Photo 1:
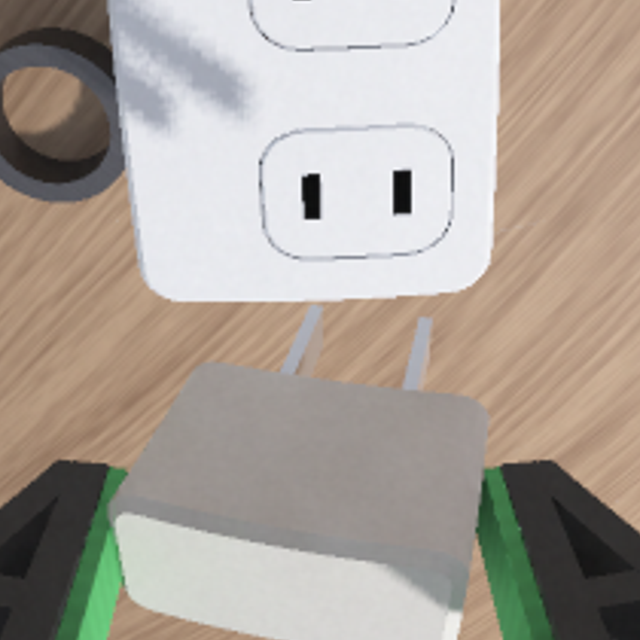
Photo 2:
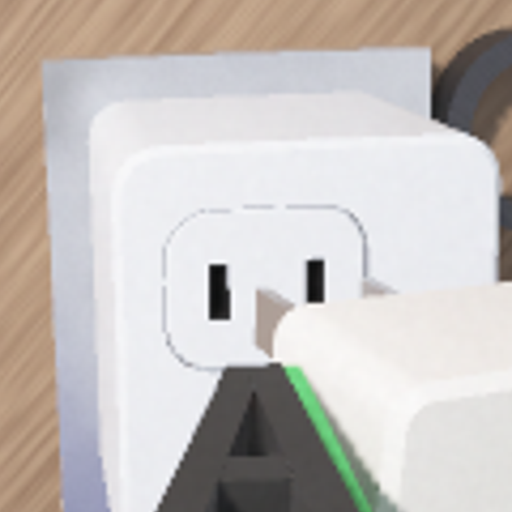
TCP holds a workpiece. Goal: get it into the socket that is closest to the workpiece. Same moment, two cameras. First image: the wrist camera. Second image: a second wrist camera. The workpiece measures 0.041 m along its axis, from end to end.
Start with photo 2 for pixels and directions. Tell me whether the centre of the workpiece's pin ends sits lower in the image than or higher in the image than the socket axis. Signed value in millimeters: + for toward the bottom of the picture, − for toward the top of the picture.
-5

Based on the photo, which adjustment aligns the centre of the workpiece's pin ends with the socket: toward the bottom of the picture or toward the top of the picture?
down

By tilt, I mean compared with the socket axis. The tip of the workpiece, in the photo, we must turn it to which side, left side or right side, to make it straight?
right

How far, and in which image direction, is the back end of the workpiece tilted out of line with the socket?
14.2° to the right

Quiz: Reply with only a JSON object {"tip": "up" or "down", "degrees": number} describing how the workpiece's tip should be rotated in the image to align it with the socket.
{"tip": "down", "degrees": 2.2}

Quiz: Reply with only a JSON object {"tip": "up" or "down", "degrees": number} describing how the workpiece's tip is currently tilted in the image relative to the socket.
{"tip": "up", "degrees": 2.2}
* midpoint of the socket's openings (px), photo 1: [357, 195]
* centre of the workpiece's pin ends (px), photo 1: [370, 331]
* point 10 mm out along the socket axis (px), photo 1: [361, 232]
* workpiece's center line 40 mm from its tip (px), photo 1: [280, 588]
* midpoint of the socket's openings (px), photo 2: [267, 289]
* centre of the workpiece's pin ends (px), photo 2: [312, 309]
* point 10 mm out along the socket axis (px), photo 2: [283, 311]
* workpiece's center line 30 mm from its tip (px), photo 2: [465, 412]
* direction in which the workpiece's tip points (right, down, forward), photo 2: [-0.27, -0.27, 0.93]
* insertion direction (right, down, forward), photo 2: [-0.02, -0.24, 0.97]
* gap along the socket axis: 25 mm
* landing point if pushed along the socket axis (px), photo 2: [267, 254]
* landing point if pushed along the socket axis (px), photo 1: [357, 223]

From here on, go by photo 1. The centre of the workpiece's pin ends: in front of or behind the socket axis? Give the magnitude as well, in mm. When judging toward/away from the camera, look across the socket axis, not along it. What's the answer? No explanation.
behind, 5 mm

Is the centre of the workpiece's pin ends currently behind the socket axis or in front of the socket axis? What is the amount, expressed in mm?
behind, 5 mm
